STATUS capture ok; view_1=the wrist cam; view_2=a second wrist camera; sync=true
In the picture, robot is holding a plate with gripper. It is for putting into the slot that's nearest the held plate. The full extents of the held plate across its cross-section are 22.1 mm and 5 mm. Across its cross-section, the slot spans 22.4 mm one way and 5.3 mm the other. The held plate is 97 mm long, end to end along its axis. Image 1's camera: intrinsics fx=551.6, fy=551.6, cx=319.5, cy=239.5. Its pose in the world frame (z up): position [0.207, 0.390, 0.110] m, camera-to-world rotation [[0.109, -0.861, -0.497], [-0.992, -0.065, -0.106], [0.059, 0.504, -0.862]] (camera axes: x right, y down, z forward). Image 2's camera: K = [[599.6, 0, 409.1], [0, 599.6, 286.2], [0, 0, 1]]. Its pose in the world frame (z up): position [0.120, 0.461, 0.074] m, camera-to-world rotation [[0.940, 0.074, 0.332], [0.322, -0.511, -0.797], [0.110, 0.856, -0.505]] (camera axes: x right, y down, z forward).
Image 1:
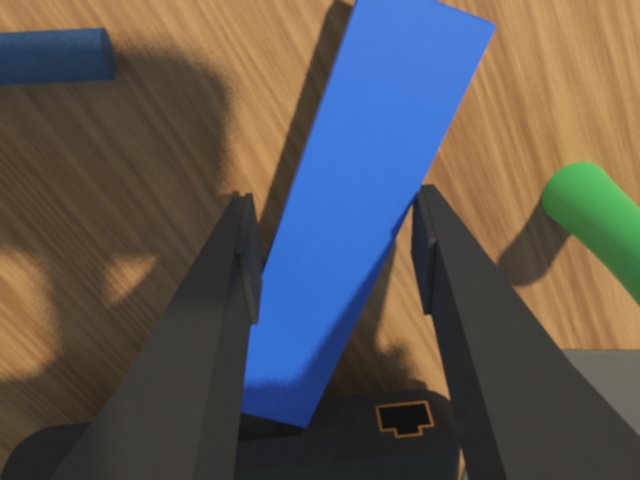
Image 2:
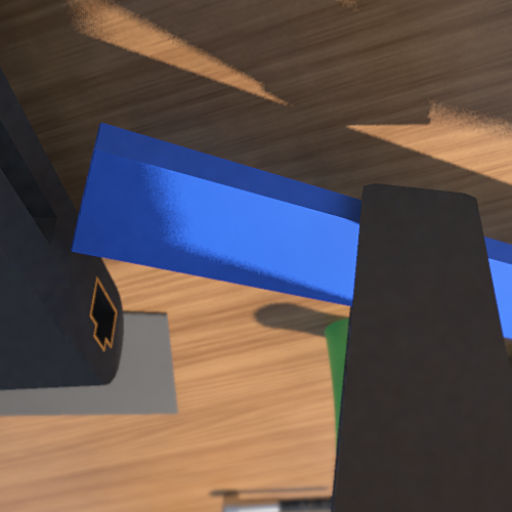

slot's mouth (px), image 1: x=256, y=431
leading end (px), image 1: x=262, y=409
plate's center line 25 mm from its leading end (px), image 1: x=294, y=332
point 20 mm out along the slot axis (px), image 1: x=244, y=371
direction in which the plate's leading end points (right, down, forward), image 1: [-0.32, 0.82, 0.47]
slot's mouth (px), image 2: x=23, y=181
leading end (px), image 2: x=83, y=191
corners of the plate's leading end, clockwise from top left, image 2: x=99, y=122, x=93, y=148, x=70, y=251, x=76, y=225
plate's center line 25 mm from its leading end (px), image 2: x=259, y=234
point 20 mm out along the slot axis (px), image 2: x=182, y=182
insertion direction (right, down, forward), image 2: [-0.98, 0.02, -0.18]
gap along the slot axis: 7 mm
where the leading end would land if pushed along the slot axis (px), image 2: x=31, y=191
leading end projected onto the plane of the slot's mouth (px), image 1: x=266, y=428
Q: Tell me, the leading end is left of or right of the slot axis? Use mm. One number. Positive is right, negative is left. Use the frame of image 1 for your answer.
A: 2
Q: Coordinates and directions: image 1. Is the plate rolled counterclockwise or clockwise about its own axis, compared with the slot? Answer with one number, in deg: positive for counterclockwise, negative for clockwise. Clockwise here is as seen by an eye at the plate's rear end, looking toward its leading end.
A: -3
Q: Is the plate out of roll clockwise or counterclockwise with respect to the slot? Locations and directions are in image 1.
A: clockwise
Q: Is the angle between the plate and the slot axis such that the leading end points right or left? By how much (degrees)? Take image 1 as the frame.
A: 23° left
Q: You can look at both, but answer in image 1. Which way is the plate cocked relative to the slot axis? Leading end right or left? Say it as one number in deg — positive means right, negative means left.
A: -23
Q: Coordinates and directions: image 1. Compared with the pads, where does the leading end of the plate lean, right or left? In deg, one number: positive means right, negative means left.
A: -23
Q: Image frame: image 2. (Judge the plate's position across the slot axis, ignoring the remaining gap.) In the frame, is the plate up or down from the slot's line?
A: It's down from the line in the frame.
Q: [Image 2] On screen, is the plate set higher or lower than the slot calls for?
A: lower
